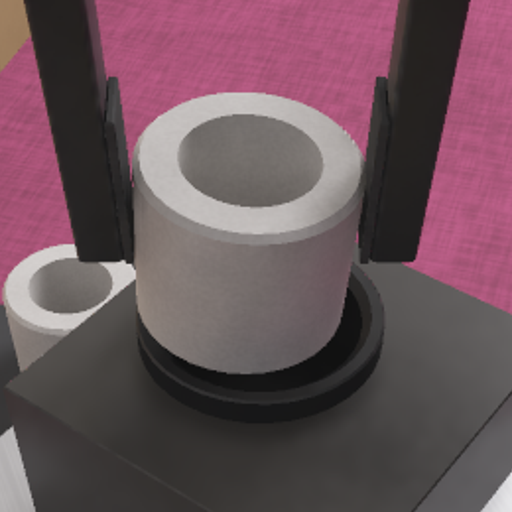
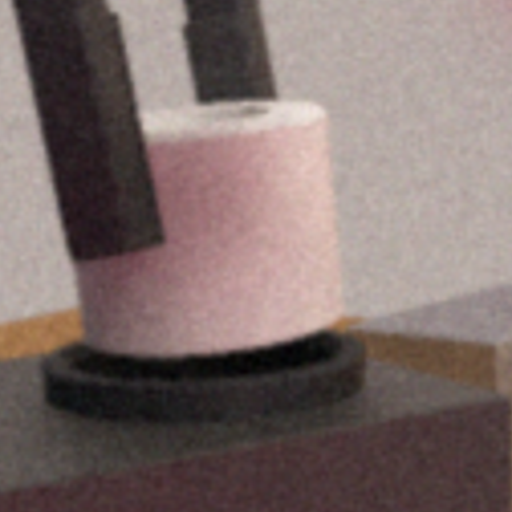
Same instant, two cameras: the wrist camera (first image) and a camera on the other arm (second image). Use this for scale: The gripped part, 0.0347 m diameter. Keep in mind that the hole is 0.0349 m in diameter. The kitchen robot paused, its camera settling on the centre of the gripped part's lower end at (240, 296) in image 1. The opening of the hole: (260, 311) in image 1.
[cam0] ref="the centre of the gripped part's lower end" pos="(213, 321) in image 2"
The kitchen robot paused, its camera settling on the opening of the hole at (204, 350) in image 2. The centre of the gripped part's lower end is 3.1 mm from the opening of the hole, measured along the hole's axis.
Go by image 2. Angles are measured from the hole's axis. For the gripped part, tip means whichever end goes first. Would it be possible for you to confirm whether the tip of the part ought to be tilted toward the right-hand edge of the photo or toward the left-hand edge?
It ought to be tilted toward the left-hand edge.
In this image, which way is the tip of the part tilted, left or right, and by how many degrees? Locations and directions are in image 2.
Right, 4 degrees
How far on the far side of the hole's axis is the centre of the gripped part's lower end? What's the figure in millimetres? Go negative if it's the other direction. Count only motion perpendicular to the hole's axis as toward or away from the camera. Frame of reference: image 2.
3.1
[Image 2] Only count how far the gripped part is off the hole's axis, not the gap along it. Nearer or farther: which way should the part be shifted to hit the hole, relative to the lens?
Nearer
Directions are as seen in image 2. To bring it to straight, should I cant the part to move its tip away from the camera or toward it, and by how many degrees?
Tip toward the camera, 2°
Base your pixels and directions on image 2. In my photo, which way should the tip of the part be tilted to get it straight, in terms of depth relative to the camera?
Toward the camera
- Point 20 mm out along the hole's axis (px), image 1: (261, 212)
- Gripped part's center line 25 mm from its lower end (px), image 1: (249, 170)
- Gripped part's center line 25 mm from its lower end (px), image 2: (192, 132)
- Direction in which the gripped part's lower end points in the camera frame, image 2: [0.09, 0.95, 0.29]
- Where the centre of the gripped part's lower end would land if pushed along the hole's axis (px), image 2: (214, 345)
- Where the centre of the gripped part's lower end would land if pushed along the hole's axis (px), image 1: (240, 311)
